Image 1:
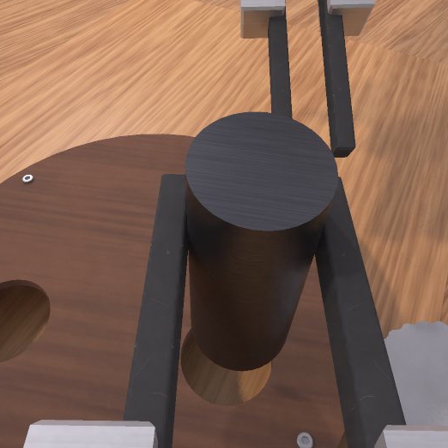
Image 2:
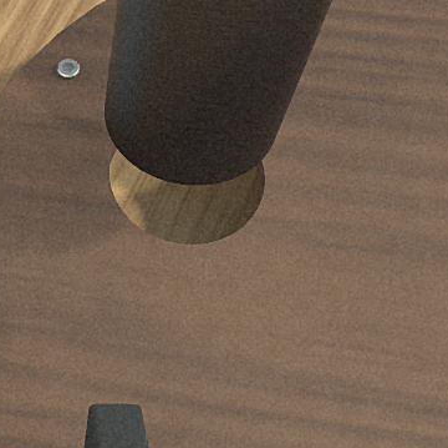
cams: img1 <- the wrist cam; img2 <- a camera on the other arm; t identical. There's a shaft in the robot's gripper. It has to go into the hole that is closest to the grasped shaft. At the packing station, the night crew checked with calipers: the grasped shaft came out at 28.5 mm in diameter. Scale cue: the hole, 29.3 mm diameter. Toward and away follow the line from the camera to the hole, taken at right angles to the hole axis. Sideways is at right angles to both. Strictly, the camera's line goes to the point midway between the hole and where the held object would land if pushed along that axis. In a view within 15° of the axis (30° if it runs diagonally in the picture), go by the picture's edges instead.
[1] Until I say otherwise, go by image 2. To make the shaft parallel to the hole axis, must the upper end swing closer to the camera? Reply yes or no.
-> Yes
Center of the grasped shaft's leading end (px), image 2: (190, 113)
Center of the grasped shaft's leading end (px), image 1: (239, 318)
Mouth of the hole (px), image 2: (186, 174)
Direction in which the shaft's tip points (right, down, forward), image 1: [-0.03, 0.71, 0.71]
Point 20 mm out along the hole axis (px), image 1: (228, 324)
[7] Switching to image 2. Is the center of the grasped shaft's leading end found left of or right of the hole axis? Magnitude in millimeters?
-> Left, 3 mm
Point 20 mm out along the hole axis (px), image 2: (208, 115)
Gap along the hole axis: 22 mm
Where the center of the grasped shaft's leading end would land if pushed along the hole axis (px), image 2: (169, 178)
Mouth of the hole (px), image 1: (226, 355)
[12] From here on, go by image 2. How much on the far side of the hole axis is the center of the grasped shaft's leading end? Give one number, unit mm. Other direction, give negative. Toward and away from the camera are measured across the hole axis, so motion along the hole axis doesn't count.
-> -2
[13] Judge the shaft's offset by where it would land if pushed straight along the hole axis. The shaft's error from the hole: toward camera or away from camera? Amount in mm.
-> Toward camera, 2 mm.
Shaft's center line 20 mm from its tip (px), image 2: (212, 26)
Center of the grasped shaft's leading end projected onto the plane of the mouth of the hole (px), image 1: (237, 352)
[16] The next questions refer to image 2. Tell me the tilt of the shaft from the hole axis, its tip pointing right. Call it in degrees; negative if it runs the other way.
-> +3
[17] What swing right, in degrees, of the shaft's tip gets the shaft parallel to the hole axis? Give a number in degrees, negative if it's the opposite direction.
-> -3
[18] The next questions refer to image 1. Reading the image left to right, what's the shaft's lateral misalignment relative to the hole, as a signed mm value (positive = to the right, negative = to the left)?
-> +3 mm
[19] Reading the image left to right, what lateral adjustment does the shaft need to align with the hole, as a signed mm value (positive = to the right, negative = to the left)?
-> -3 mm
